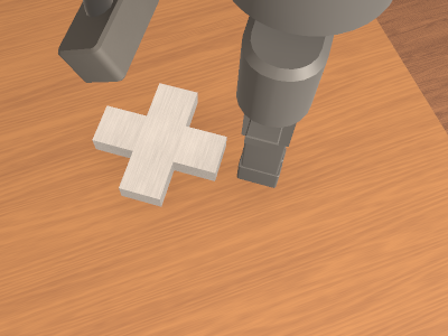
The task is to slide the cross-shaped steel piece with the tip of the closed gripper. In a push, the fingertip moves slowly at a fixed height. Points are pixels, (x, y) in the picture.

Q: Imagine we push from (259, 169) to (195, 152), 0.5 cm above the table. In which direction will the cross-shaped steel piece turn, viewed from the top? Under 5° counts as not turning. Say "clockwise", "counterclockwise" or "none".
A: none
